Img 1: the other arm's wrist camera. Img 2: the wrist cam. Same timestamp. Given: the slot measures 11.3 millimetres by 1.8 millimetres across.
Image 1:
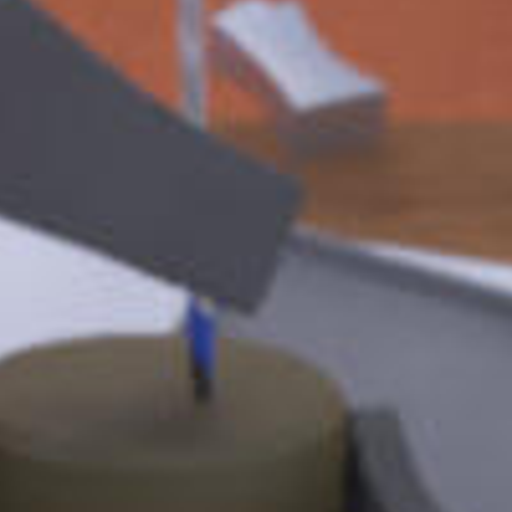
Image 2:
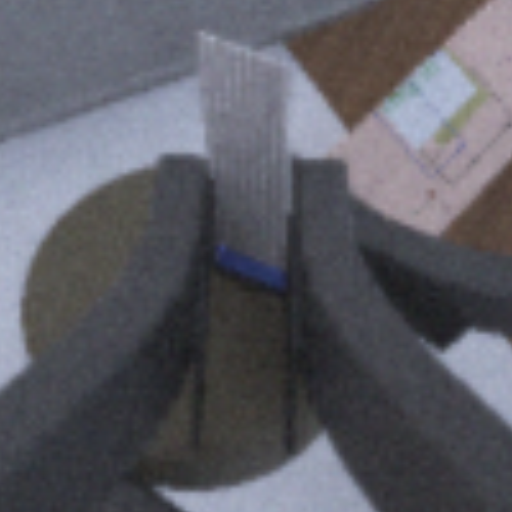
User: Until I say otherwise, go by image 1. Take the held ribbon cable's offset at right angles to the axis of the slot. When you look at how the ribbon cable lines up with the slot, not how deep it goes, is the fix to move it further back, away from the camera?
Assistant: Yes
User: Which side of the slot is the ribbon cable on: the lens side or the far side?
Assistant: the lens side
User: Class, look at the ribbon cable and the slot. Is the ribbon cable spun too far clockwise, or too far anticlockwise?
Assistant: anticlockwise
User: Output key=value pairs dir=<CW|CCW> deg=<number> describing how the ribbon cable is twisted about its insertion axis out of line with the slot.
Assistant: dir=CCW deg=10.3
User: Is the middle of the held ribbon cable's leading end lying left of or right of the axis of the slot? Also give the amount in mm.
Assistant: Left, 0.1 mm
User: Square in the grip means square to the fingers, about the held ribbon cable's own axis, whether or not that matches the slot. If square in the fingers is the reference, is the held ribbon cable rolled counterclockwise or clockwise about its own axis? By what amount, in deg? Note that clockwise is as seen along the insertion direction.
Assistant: Clockwise, 23.1°
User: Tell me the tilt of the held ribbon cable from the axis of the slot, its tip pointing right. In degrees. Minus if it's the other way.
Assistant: 2.1
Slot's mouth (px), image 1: (202, 386)
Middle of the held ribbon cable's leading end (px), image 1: (201, 387)
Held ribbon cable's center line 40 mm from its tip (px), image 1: (190, 41)
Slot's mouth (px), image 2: (224, 271)
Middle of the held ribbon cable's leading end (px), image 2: (253, 286)
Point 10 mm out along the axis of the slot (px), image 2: (222, 238)
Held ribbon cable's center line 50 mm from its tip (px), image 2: (244, 94)
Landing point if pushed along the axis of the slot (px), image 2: (253, 291)
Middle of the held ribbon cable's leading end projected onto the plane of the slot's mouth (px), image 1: (201, 400)
